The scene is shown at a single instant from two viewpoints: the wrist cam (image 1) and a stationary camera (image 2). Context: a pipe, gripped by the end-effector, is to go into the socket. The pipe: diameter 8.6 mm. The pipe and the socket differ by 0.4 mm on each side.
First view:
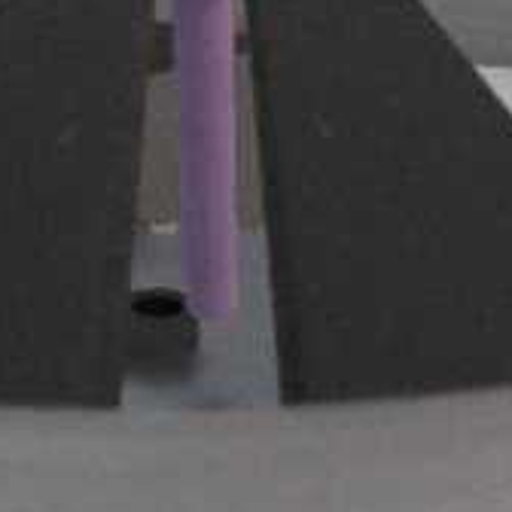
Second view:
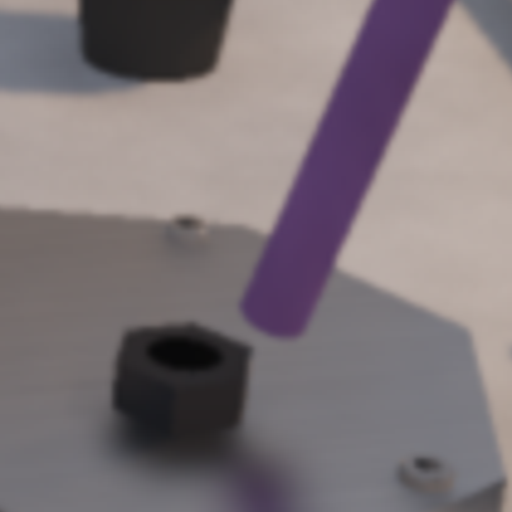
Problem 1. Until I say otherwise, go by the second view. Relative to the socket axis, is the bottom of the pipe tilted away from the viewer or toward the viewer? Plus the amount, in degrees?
11° away
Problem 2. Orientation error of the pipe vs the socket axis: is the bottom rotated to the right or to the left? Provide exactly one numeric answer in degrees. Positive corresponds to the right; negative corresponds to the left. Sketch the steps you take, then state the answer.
Bottom at (273, 315)
30 mm back along its center line: (358, 123)
If it were straight, that would be at (296, 87)
The difference has a component of 64.1 px to the right
At about 8.65 px/mm, that's 64.1 / 8.65 = 7.4 mm
Its top leans asin(7.4 / 30) = 14° that way, so its bottom points to the left
So: -14
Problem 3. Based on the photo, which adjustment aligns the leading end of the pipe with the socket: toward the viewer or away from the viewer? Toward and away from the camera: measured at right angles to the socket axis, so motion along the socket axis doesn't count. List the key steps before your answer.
The second view: bottom at (273, 315), socket at (184, 354)
The first view: bottom at (211, 303), socket at (157, 306)
Let g be the gap along the axis, d the offset away from the second view's camera, and s the offset to the right in the second view
s ≈ 10.2 mm
In the second view it looks 5.8 mm out along the axis: 0.9 g + 0.44 d - 0.01 s = 5.8
In the first view it looks 9.0 mm across the axis (right is positive): 0.9 d + 0.44 s = 9.0
Solving: g = 4.1 mm, d = 5.0 mm
So: Toward
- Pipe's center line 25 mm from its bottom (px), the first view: (207, 190)
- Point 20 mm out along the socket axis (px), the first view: (160, 204)
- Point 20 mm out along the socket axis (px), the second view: (198, 203)
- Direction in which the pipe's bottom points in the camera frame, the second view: [-0.24, 0.80, 0.55]
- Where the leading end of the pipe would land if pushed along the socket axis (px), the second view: (270, 345)
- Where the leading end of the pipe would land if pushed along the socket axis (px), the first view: (210, 324)
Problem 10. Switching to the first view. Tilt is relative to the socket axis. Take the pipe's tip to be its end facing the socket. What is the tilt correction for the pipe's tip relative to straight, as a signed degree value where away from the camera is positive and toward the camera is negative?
-18°
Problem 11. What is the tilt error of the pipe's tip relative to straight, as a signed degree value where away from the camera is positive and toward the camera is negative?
+18°
